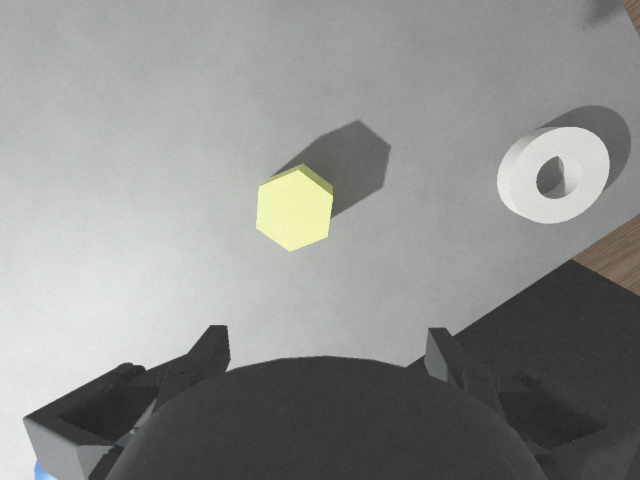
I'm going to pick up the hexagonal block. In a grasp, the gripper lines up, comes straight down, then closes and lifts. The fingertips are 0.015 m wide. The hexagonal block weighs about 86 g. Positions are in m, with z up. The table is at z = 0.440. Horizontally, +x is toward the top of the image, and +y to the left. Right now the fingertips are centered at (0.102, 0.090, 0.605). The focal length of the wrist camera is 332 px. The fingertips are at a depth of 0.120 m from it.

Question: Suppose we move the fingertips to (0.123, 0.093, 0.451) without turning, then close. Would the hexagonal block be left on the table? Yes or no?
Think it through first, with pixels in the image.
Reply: Open fingertips: (277, 198) and (368, 198)
Their height above the table: 0.011 m
Way in: a finger hits the hexagonal block at (271, 217).
Answer: Yes

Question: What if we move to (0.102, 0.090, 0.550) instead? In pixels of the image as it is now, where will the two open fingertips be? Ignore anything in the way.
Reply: (259, 277) and (396, 278)

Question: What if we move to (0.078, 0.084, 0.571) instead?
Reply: (266, 341) and (413, 343)

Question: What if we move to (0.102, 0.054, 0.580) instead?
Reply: (326, 307) and (492, 309)

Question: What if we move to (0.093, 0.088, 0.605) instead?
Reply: (236, 363) and (428, 366)
